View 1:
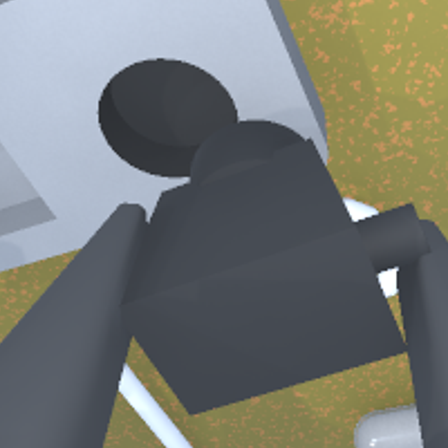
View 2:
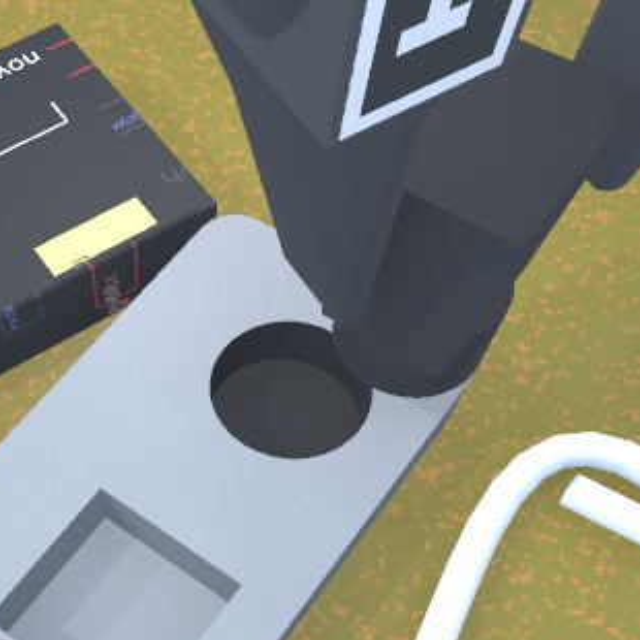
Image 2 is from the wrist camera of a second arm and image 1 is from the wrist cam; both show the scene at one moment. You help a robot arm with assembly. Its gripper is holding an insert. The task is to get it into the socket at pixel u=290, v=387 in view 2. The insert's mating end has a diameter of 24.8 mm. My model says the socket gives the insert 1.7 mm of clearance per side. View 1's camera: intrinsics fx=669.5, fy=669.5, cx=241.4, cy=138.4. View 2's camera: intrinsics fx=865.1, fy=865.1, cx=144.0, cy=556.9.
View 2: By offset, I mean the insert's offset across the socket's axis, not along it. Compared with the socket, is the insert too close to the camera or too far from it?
Too far
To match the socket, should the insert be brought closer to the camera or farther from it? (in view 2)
Closer
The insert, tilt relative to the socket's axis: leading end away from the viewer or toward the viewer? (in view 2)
Toward
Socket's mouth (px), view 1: x=168, y=121
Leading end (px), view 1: x=254, y=172
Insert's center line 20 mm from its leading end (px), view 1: x=258, y=238
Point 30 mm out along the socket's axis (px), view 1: x=141, y=221
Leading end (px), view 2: x=405, y=341
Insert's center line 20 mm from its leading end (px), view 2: x=442, y=248
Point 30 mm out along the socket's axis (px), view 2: x=316, y=269
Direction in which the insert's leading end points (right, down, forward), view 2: [-0.01, 0.46, 0.89]
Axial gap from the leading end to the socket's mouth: 8 mm
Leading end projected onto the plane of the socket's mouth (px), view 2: x=394, y=368
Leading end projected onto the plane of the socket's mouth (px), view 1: x=255, y=149
